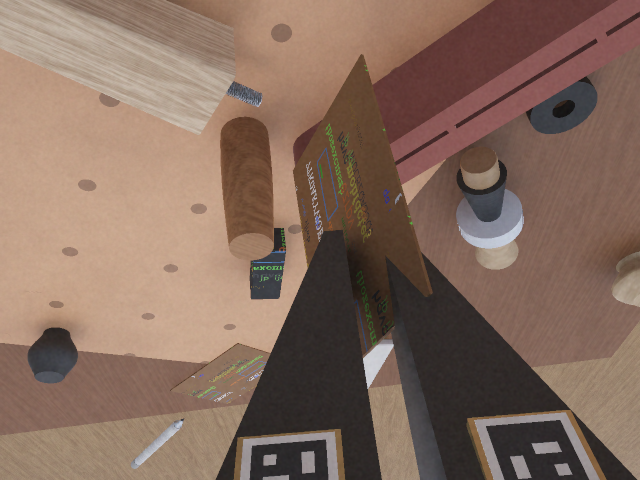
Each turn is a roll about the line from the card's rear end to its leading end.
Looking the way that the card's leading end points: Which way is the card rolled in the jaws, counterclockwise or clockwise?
Clockwise
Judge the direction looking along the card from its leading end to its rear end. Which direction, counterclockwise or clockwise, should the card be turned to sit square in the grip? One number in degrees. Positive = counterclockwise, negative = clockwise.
-28
